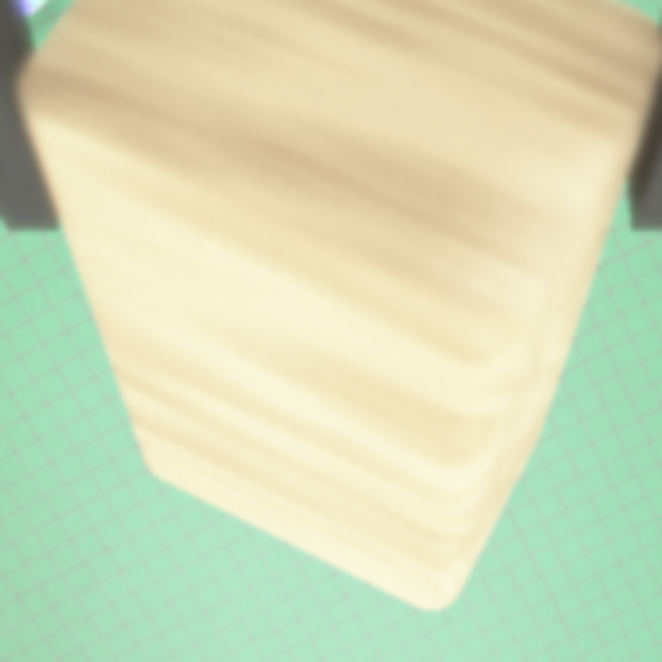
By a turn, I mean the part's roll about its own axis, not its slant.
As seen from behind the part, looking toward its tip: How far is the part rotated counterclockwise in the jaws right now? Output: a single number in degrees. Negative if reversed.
-27

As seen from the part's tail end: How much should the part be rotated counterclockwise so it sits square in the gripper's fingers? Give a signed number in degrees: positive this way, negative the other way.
27

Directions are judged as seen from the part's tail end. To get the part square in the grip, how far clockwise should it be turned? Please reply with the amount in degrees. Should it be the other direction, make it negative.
-27
